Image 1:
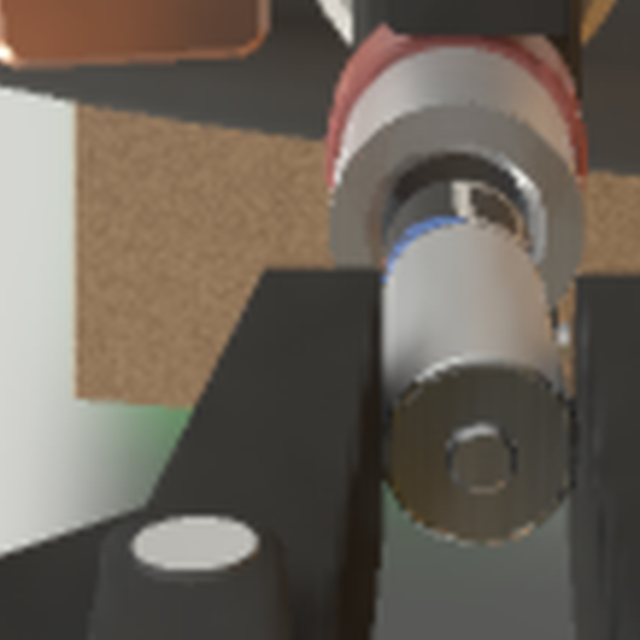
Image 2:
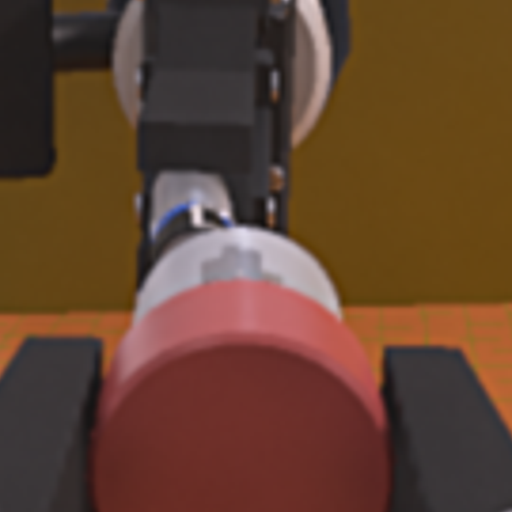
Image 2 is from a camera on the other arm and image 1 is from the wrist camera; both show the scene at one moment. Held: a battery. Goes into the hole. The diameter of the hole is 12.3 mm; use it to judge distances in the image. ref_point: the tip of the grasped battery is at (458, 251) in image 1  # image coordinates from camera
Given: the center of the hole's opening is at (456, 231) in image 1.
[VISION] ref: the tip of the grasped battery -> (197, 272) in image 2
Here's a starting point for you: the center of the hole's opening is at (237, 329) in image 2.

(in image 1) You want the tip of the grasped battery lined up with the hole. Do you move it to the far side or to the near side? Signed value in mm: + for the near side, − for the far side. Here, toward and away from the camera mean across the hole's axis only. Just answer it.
-4.5

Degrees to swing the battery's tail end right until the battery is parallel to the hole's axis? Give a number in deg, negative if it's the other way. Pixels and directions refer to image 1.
-1.5

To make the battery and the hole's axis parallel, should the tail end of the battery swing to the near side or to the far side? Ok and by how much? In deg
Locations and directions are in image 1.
far side, 2.5°

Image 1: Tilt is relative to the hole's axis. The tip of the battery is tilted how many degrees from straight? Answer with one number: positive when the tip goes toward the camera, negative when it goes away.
-2.5°
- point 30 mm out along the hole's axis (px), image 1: (457, 351)
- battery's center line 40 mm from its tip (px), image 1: (478, 429)
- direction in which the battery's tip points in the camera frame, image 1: [-0.02, -0.36, 0.93]
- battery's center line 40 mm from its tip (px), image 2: (190, 202)
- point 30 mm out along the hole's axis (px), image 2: (235, 252)
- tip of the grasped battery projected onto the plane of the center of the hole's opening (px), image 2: (193, 329)
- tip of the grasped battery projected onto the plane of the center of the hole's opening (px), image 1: (457, 176)

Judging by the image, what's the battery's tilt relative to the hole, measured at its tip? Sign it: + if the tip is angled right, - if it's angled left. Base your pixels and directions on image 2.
2.5°
